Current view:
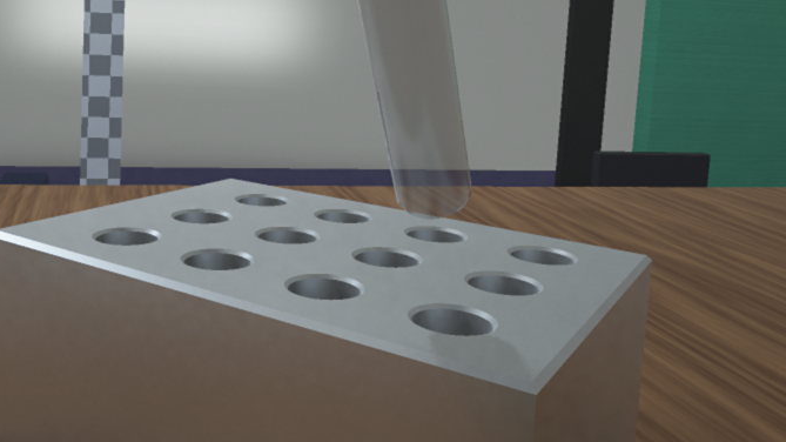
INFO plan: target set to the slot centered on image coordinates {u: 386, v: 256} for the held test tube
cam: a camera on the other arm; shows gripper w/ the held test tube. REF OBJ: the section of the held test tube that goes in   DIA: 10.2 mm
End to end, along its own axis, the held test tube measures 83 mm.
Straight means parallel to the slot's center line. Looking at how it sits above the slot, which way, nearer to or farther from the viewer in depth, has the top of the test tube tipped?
Toward the viewer
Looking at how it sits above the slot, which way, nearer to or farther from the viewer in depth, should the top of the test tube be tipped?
Away from the viewer
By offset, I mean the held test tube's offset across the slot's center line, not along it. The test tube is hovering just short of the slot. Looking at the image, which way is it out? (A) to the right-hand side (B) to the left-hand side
A
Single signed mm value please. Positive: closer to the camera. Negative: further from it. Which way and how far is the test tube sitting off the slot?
27.4
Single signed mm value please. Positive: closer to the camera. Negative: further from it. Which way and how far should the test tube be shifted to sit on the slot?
-27.4
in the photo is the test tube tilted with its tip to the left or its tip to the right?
right
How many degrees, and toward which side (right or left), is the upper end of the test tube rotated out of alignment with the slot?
11° to the left
